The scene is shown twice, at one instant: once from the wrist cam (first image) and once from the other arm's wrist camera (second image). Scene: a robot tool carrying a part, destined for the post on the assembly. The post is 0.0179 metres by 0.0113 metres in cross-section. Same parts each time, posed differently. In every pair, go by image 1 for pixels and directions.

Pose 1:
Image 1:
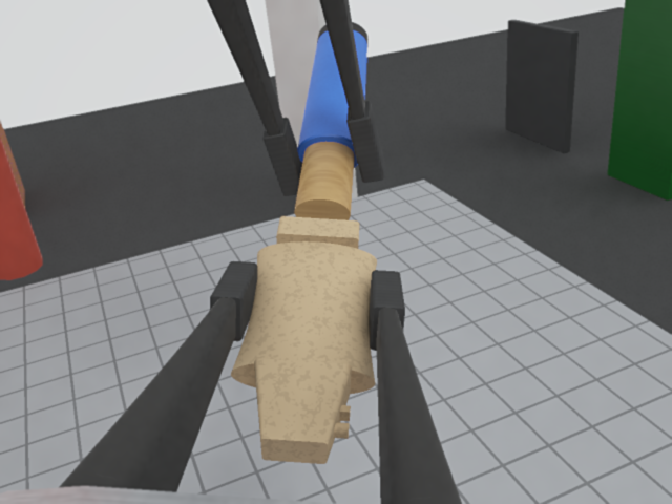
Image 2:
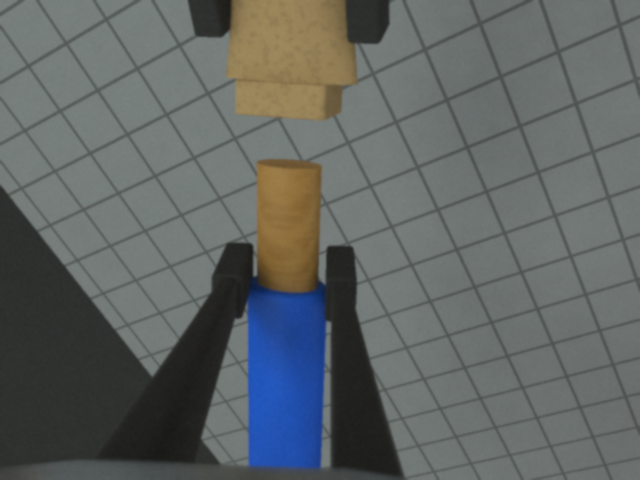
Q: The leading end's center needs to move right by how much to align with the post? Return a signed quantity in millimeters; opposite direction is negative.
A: 0.0
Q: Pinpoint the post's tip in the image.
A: [322, 213]
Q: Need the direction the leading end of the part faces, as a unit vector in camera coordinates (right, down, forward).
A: [0.06, -0.65, 0.76]

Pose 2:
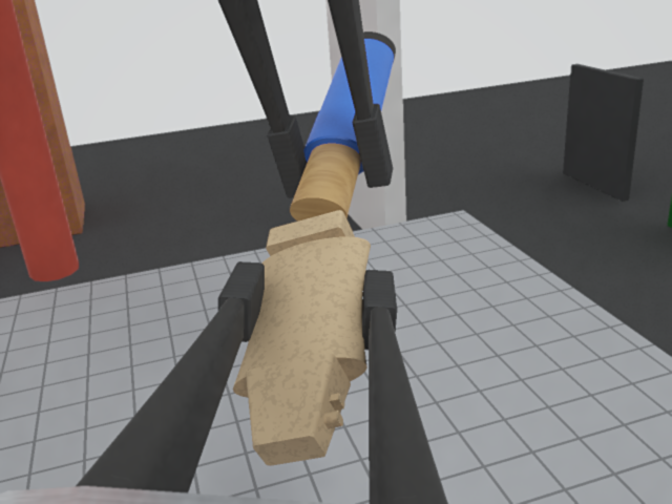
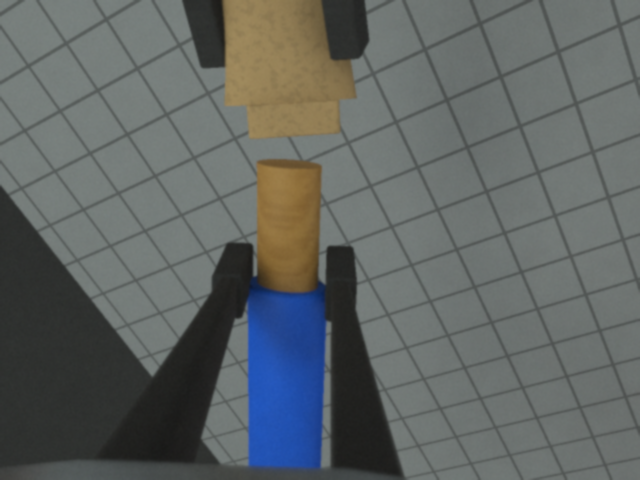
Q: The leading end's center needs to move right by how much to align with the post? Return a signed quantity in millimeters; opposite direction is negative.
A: -1.6
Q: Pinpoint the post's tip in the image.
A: [318, 213]
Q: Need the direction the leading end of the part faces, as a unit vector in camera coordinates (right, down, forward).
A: [0.06, -0.65, 0.76]

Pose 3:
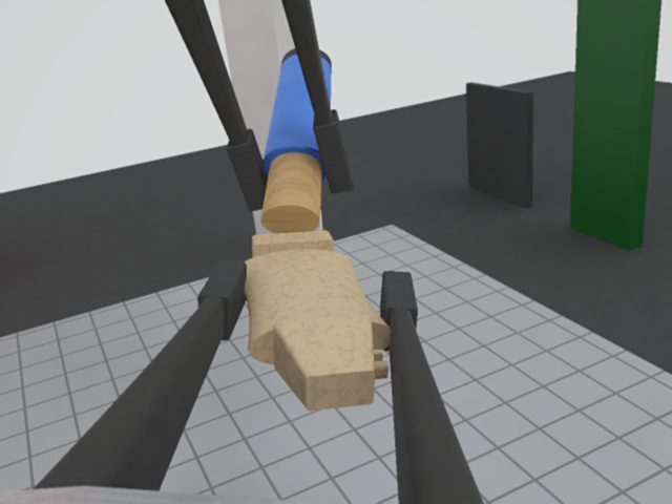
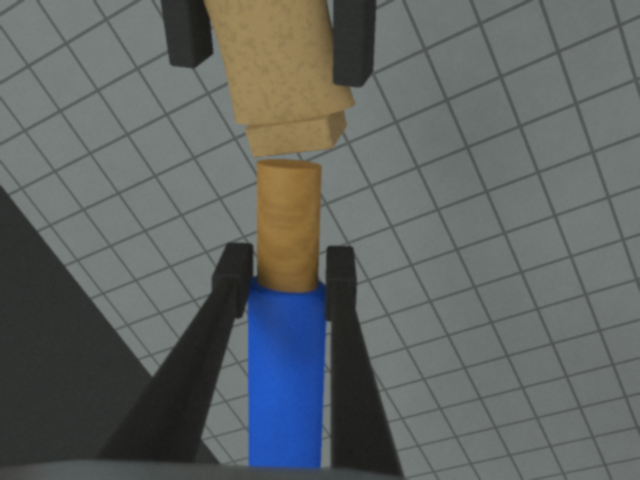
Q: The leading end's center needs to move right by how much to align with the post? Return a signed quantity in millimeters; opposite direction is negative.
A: -1.4
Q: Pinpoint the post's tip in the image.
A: [290, 221]
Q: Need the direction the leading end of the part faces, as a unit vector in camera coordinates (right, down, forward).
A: [-0.20, -0.37, 0.91]

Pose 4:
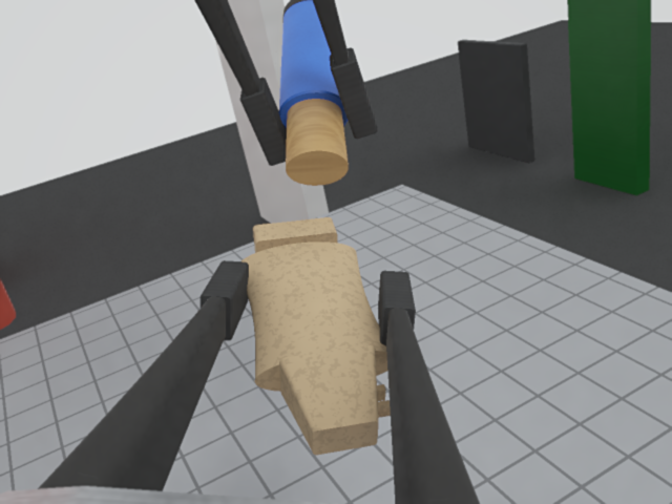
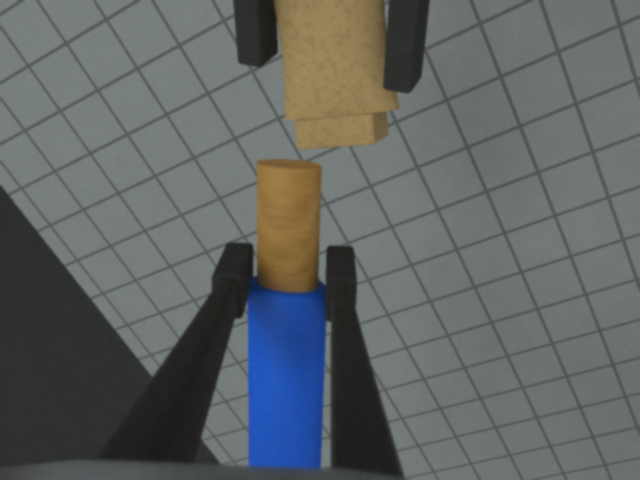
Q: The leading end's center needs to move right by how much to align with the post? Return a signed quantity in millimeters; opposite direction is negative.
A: 7.2
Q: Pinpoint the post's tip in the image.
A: [316, 168]
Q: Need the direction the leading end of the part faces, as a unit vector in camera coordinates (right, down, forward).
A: [-0.21, -0.59, 0.78]

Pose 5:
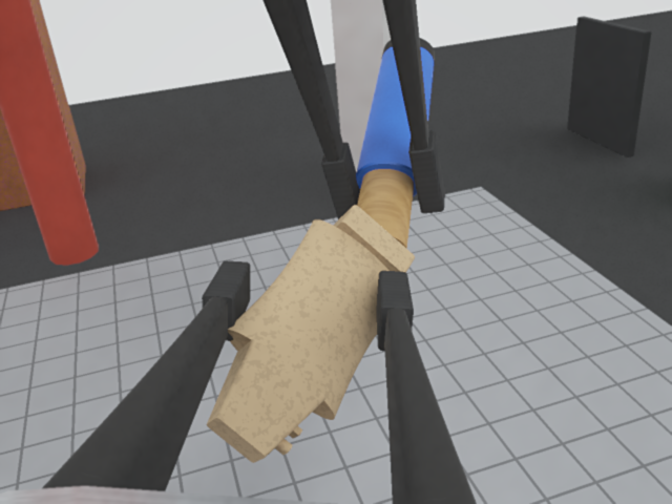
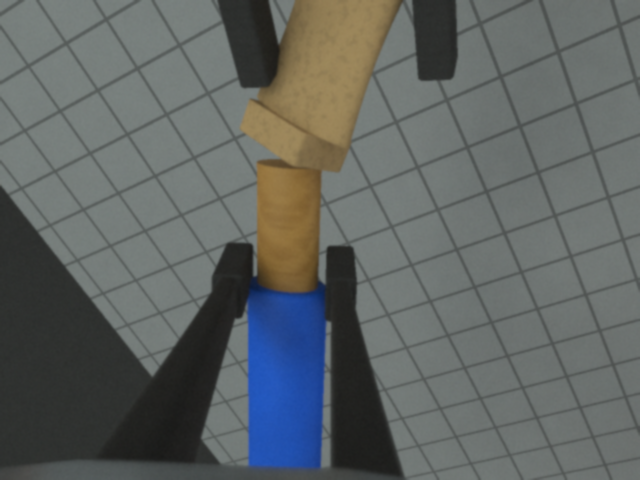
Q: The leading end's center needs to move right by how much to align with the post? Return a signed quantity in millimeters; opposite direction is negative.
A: 2.2
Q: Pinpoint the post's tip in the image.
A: [377, 247]
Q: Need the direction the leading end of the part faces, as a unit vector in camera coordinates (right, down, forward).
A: [0.46, -0.63, 0.62]
